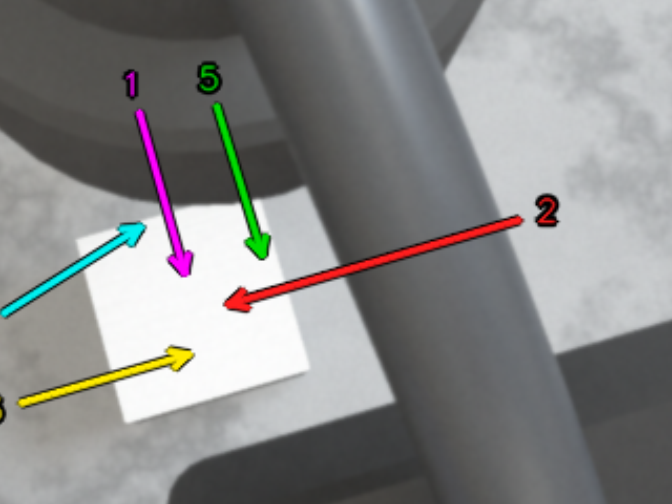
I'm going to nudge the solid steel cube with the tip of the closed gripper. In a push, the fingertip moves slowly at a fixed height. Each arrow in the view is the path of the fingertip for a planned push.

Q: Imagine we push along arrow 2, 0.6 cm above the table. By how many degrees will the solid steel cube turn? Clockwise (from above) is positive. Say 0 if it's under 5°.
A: 0

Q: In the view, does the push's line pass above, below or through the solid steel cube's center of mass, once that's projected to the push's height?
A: Through it

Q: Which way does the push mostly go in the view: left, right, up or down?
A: left
